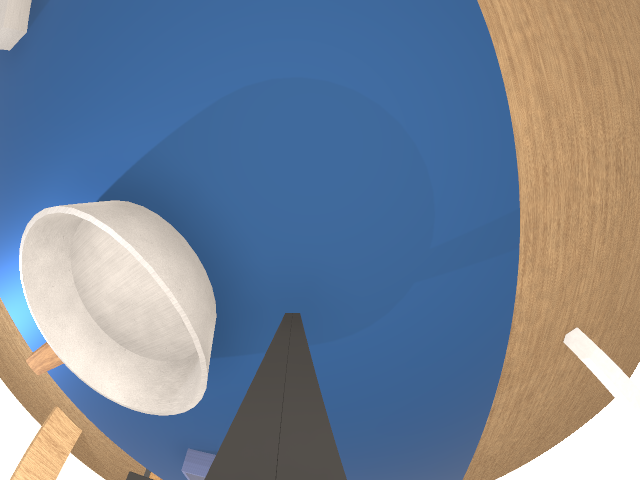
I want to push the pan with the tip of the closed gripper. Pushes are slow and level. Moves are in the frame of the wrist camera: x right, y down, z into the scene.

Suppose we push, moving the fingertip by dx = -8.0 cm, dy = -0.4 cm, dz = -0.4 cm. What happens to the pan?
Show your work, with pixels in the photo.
The push goes from (293, 318) to (175, 306).
In the photo, it goes mostly left.
The center of mass is at (115, 307). Projected to the push's height, it's at (120, 302).
The push's line passes through the center of mass.
Pushing left, through the center of mass, slides it with almost no turn.
Answer: It slides along with almost no turn.
